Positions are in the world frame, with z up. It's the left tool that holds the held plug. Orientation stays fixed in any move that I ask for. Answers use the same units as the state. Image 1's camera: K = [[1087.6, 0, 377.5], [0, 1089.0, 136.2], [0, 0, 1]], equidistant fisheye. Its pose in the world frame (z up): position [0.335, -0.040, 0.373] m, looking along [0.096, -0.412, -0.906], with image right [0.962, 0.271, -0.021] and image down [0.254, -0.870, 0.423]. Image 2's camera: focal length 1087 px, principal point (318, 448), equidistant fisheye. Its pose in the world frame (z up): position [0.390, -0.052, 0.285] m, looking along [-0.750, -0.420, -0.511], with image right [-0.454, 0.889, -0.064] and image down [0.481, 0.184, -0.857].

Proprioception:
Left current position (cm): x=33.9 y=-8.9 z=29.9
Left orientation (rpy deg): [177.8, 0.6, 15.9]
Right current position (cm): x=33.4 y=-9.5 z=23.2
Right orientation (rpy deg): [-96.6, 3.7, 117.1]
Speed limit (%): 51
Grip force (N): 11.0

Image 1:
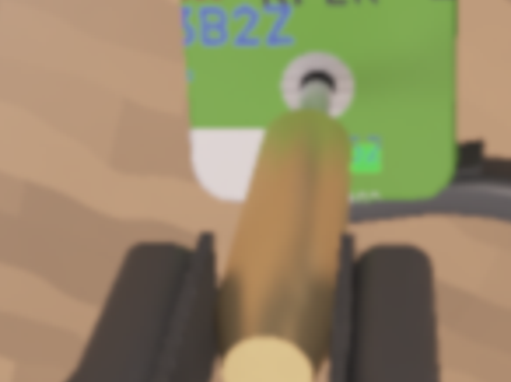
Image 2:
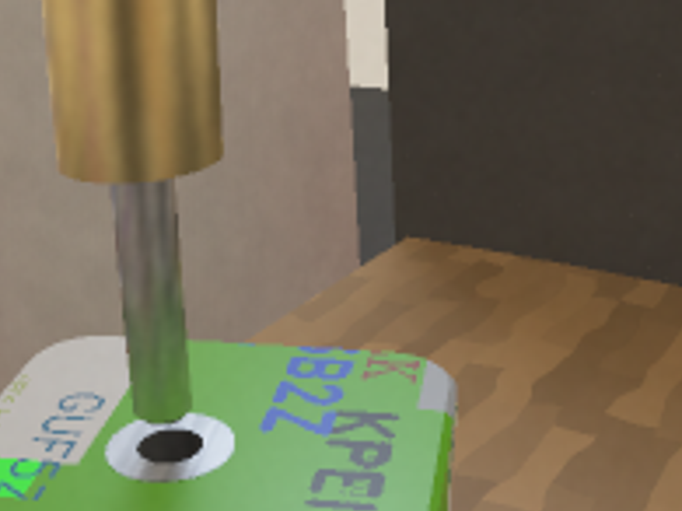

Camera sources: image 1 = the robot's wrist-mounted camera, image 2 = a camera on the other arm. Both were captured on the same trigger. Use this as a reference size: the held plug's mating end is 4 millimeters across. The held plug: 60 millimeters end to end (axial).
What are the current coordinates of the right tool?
x=33.4 y=-9.5 z=23.2
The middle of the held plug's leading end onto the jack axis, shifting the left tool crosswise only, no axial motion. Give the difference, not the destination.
x=0.0 y=0.0 z=0.0
